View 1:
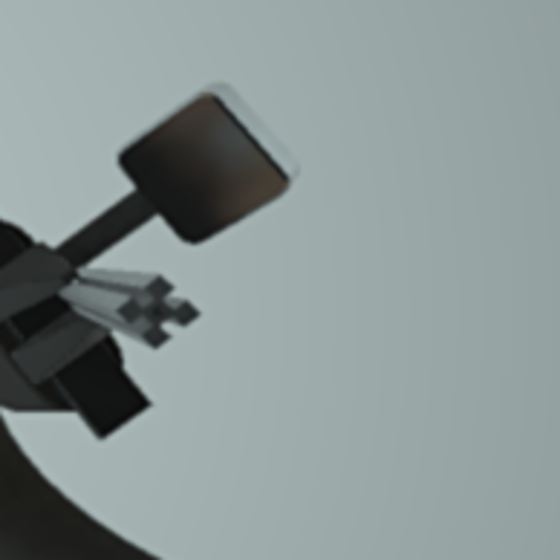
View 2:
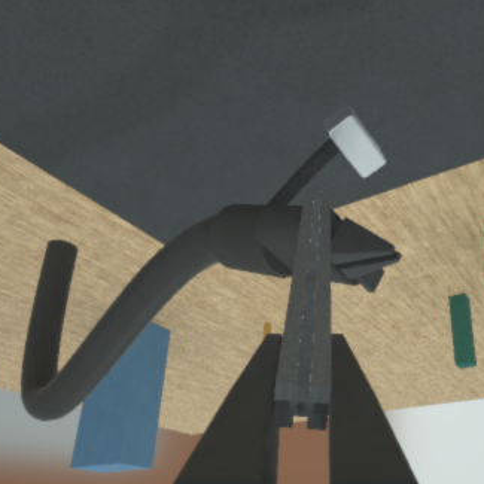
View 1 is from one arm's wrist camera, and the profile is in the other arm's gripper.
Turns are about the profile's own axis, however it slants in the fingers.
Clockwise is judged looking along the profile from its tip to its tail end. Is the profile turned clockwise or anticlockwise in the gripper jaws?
Anticlockwise
